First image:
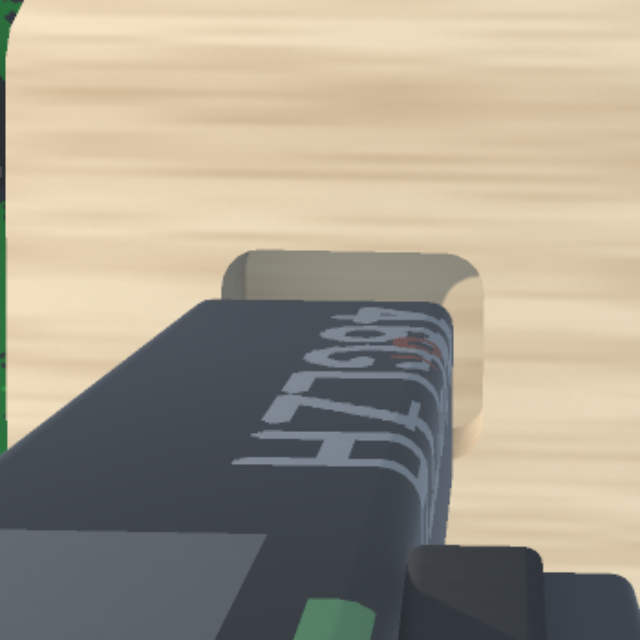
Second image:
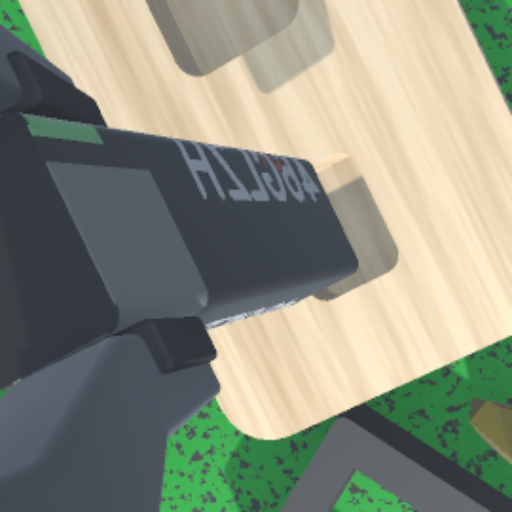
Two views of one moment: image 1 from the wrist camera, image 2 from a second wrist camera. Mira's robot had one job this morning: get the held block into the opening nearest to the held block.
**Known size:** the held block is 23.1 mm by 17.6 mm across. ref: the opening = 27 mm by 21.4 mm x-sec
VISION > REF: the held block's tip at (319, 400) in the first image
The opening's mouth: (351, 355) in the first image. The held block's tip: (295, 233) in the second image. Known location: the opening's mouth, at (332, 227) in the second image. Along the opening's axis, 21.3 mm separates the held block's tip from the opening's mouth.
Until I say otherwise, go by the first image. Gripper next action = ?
It's lined up and straight, so slide it straight in.
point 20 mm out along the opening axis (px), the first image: (321, 407)
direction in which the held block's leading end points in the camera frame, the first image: [0.03, -0.02, 1.00]
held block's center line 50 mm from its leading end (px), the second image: (158, 243)
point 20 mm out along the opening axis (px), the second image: (302, 231)
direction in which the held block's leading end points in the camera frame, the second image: [0.24, -0.13, 0.96]
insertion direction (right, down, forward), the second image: [0.20, -0.14, 0.97]
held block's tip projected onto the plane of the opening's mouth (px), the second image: (328, 229)
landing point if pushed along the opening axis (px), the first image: (352, 346)
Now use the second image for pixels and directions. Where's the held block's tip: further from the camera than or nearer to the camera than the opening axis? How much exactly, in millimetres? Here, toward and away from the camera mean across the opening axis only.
further, 0.9 mm
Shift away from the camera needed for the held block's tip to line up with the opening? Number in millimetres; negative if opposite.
-0.9
